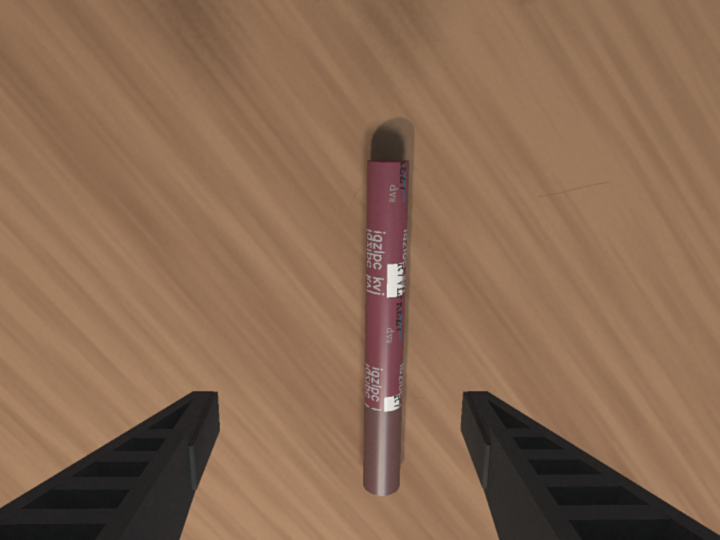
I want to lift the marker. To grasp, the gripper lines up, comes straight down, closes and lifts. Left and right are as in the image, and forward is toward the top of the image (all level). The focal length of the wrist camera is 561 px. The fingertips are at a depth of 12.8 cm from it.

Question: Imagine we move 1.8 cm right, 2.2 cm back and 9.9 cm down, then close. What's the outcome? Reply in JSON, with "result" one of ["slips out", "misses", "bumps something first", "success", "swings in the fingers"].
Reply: {"result": "success"}

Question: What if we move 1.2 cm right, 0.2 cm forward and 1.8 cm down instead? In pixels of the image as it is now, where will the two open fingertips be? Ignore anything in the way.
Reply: (282, 368) and (495, 369)

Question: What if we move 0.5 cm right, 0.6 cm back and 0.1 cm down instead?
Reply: (245, 433) and (482, 433)

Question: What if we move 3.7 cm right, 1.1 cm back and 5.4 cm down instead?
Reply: (370, 357) and (537, 357)

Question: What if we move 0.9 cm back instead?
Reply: (221, 445) and (459, 444)

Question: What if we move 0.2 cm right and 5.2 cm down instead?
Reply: (260, 326) and (433, 327)

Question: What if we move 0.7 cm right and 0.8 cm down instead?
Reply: (257, 393) and (484, 393)

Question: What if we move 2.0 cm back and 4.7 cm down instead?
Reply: (255, 392) and (428, 392)
